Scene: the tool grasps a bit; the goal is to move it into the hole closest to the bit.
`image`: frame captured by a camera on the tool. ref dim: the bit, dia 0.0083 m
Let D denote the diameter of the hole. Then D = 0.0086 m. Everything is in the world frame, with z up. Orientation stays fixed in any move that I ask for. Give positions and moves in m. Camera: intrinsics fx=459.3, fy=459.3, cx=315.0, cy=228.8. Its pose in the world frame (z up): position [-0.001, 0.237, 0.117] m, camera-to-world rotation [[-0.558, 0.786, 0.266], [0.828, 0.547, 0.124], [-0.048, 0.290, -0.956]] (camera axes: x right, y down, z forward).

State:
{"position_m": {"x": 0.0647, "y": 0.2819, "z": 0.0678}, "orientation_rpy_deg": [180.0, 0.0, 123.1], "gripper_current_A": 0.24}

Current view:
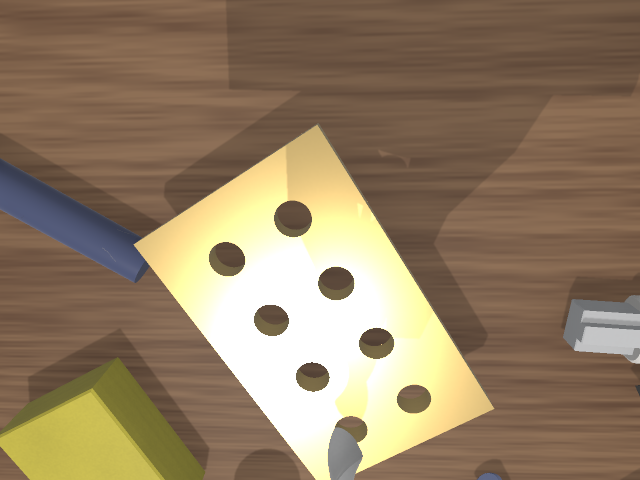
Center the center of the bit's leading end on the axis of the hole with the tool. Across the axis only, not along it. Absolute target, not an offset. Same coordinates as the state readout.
{"x": 0.0655, "y": 0.2842, "z": 0.0678}
